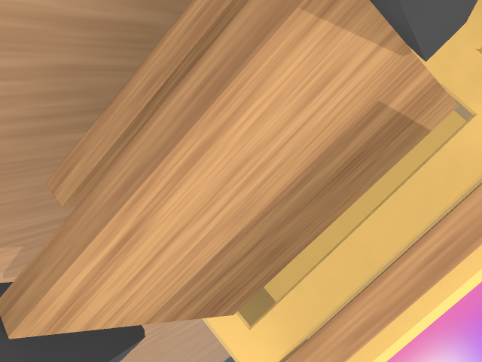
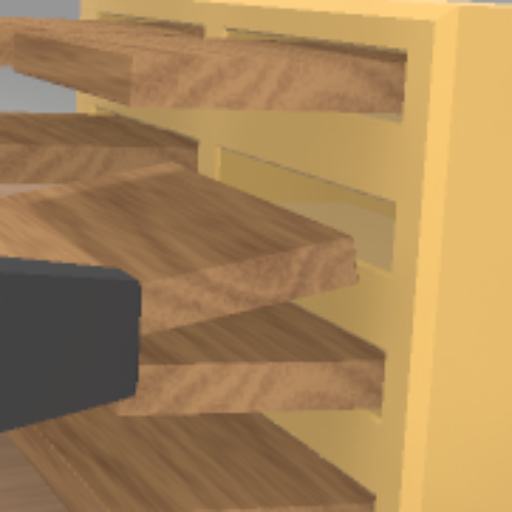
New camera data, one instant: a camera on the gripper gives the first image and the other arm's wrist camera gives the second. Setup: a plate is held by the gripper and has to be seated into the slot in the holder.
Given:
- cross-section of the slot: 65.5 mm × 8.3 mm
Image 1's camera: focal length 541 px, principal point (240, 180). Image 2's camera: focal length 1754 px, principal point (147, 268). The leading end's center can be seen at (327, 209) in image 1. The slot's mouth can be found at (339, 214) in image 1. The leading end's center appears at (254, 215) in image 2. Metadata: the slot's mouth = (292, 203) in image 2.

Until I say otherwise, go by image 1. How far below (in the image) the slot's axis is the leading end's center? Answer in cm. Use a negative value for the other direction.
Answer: -0.12
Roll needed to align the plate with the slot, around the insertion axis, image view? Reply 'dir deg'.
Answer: ccw 2
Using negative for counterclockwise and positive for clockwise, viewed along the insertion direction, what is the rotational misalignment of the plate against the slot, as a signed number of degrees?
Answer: +2°
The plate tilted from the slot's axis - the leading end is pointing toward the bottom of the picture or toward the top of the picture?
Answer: down
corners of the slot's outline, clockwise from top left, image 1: (226, 298), (441, 86), (473, 114), (249, 327)
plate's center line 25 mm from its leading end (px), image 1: (264, 194)
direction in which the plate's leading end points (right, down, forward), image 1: [0.55, 0.14, 0.82]
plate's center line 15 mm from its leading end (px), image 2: (152, 237)
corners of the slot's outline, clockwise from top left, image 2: (217, 148), (394, 206), (389, 274), (214, 201)
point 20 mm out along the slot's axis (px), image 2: (154, 202)
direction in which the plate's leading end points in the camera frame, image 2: [0.93, -0.21, 0.29]
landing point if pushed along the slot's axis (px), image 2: (292, 215)
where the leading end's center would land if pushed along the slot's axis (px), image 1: (333, 208)
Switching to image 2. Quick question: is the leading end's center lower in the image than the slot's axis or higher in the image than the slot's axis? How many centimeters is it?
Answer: 0.17 cm lower
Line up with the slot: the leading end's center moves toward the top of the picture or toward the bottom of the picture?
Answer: up
